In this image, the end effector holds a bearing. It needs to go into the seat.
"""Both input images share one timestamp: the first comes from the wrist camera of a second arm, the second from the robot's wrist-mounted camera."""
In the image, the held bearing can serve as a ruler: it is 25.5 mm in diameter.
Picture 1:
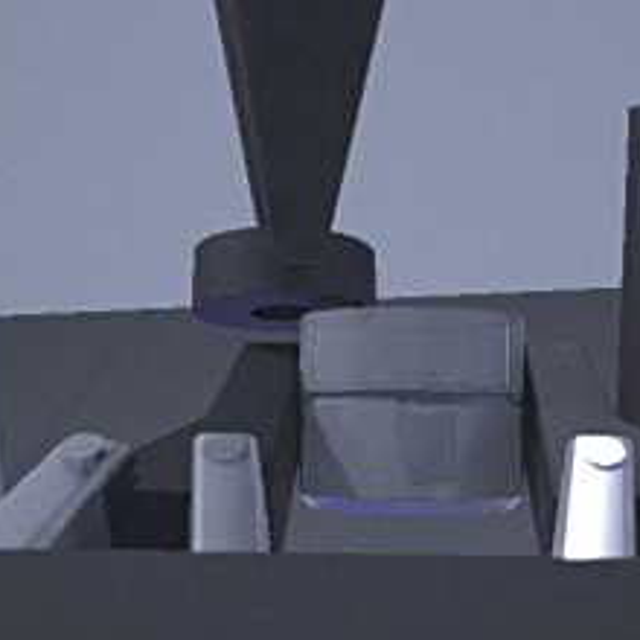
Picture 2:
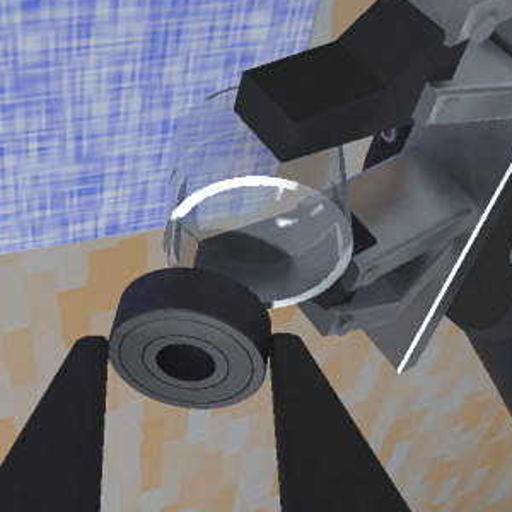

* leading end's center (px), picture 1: (284, 313)
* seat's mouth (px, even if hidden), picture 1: (411, 319)
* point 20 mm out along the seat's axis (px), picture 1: (411, 170)
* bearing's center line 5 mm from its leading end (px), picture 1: (285, 278)
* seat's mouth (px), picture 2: (257, 247)
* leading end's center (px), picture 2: (194, 320)
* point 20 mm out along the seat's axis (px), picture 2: (257, 352)
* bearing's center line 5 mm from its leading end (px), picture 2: (189, 344)
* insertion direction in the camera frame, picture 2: [0.04, -0.69, 0.73]
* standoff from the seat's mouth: 1.5 mm
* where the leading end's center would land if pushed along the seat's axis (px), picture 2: (194, 313)
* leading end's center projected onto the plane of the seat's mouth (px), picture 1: (284, 324)
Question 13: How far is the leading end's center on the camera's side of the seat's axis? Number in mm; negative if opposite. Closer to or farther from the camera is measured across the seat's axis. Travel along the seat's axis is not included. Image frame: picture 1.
-7.9
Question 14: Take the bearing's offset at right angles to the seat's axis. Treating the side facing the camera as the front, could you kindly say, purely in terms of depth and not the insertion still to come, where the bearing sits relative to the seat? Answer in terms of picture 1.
Behind it
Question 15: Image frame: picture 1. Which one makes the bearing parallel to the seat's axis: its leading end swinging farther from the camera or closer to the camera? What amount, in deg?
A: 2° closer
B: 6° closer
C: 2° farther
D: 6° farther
D
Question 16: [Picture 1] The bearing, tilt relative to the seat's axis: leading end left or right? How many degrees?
right, 1°
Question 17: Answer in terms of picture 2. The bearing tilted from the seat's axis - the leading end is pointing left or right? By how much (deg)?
right, 6°
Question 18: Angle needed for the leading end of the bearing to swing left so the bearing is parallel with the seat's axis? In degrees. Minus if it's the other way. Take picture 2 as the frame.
+6
